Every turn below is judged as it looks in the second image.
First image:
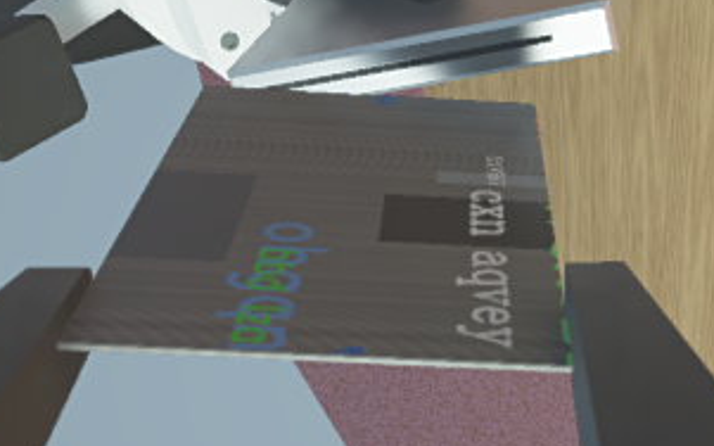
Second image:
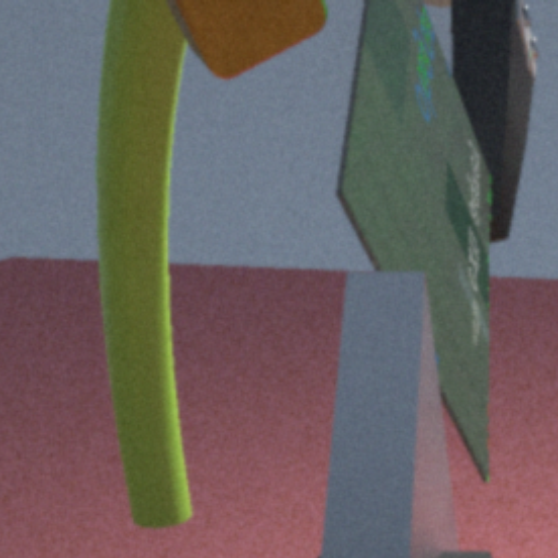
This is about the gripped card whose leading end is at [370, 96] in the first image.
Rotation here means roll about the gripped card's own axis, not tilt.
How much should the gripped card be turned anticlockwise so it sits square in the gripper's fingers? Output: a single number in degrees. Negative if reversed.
-4
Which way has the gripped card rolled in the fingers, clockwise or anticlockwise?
anticlockwise
